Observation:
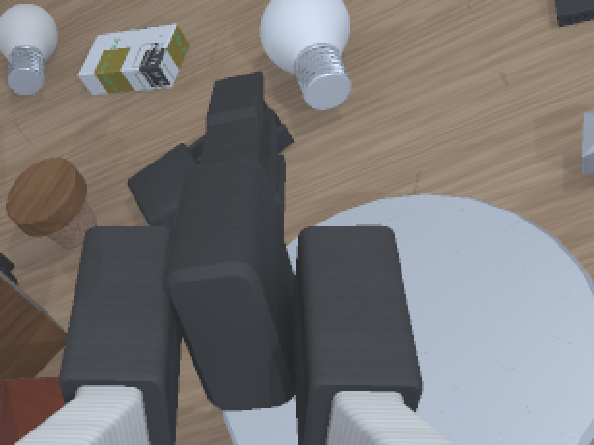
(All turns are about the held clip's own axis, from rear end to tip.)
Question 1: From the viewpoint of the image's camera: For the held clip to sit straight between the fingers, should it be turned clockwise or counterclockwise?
clockwise
